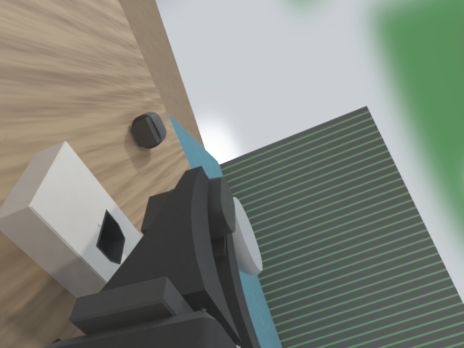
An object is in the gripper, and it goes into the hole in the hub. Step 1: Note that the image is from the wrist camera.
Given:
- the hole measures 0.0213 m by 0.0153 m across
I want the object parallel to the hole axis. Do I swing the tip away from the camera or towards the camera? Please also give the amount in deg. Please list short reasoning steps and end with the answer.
If it were straight, the object would be seen about 68° from end-on
It's seen about 64° from end-on
Its rear end leans 68 - 64 = 4° towards the camera, so its tip points away from the camera
So: towards, 4°
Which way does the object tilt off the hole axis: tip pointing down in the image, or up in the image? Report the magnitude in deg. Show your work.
Tip at [152, 224]
30 mm back along its center line: [215, 206]
If it were straight, that would be at [214, 200]
The difference has a component of 6.6 px down in the image
At about 2.34 px/mm, that's 6.6 / 2.34 = 2.8 mm
Its rear end leans asin(2.8 / 30) = 5° that way, so its tip points up in the image
So: up, 5°
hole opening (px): [112, 239]
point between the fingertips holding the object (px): [209, 196]
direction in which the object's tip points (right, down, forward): [-0.94, 0.27, 0.20]
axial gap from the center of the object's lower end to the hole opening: 20.1 mm
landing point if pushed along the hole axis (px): [112, 239]
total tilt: 7°
